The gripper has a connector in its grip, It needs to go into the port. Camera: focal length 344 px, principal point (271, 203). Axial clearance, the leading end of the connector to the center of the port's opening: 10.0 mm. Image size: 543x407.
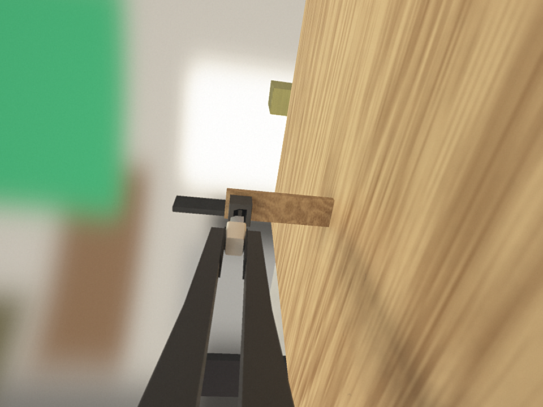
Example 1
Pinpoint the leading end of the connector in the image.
(236, 222)
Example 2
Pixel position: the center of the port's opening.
(239, 215)
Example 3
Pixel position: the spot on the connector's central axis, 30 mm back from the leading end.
(234, 246)
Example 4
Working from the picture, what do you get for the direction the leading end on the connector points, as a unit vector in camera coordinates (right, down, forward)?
[-0.06, -0.33, 0.94]
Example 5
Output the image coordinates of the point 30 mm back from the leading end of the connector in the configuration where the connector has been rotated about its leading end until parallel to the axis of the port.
(235, 249)
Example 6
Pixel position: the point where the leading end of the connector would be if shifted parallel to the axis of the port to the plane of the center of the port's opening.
(237, 215)
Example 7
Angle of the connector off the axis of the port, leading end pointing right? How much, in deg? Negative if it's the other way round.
+1
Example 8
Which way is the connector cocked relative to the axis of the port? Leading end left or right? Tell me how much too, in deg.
Right, 1 degree
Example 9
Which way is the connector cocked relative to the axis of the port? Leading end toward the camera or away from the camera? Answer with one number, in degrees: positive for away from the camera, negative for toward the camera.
+3
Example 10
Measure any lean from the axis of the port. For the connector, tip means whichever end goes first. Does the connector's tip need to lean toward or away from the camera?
It needs to lean toward the camera.
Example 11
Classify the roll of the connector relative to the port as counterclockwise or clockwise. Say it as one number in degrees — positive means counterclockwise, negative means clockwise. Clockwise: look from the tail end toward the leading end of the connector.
0
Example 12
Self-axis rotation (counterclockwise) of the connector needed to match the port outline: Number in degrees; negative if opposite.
0
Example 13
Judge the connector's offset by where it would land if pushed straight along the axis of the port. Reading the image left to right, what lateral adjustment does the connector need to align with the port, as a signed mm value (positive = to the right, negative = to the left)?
+1.7 mm
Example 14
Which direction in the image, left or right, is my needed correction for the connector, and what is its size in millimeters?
Right, 1.7 mm
